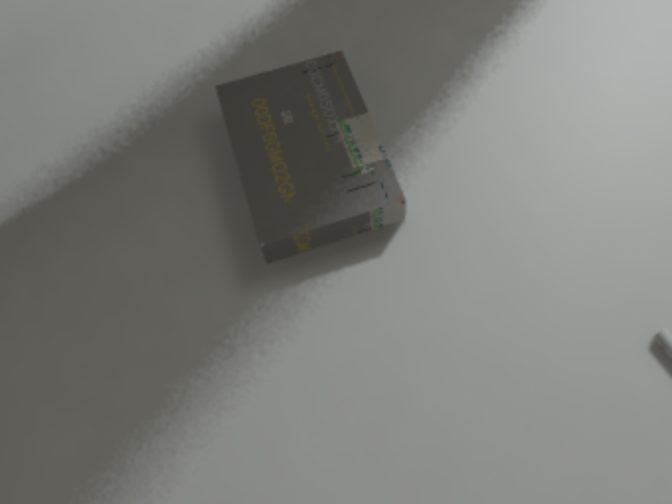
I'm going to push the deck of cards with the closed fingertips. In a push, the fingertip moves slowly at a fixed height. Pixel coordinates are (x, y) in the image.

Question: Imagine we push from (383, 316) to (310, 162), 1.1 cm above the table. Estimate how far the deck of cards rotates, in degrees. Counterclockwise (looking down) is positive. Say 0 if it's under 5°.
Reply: 0

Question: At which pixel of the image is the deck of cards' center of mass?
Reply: (306, 150)

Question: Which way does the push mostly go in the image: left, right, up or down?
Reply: up
